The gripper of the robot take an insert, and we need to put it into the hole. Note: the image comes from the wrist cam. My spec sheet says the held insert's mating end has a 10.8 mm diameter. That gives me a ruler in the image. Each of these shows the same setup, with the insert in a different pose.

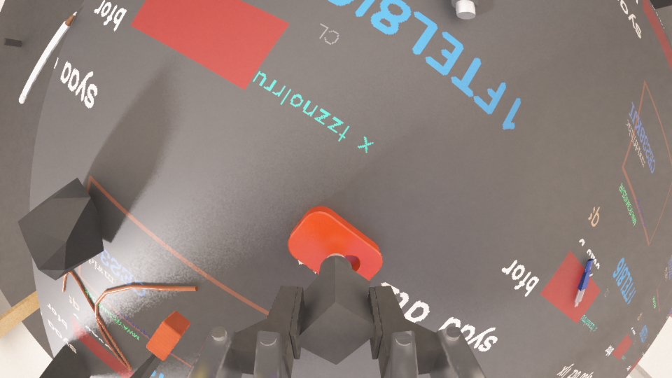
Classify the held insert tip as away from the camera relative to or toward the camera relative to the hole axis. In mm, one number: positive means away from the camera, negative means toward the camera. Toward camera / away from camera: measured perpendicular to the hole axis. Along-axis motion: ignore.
-5.7
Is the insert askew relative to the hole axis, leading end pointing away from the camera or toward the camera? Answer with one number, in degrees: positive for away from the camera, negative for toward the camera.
0

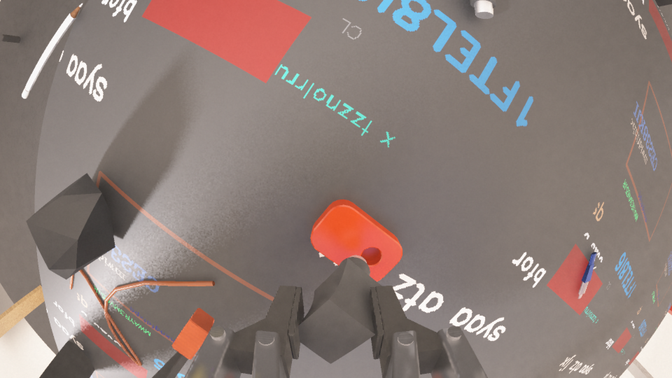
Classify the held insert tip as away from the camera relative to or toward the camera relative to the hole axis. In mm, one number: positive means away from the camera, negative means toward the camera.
-4.2
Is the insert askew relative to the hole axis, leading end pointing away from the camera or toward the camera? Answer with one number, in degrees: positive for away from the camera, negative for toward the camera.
6

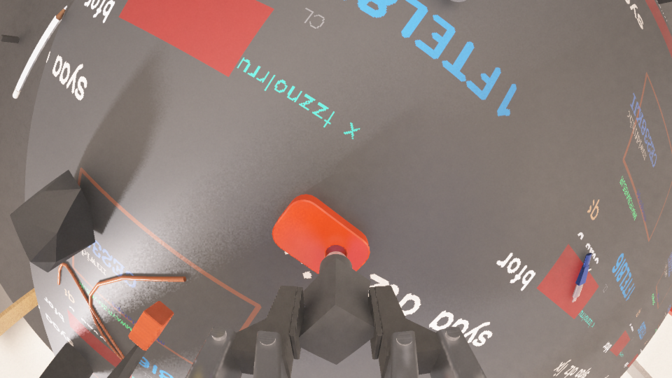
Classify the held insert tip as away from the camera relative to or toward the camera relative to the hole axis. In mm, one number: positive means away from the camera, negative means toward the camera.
0.0
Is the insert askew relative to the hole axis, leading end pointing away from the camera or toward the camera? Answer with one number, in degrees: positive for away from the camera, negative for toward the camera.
0

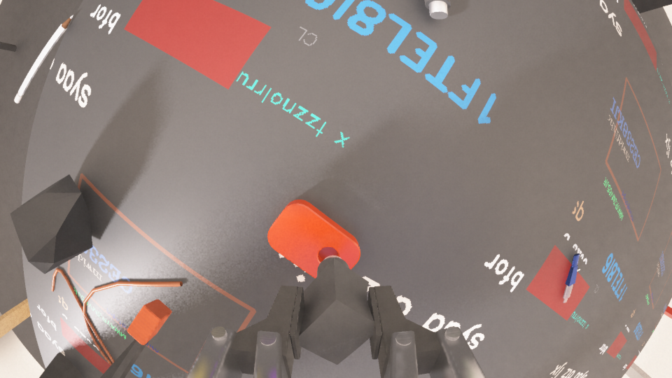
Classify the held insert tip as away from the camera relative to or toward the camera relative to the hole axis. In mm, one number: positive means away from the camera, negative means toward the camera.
-0.8
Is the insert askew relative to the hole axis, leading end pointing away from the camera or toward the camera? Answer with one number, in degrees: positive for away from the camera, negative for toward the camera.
0

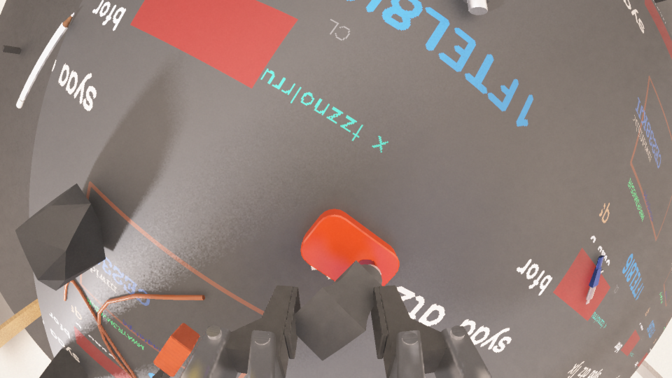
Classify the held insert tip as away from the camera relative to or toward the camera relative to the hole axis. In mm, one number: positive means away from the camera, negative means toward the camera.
0.7
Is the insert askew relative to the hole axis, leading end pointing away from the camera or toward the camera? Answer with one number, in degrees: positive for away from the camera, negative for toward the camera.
14
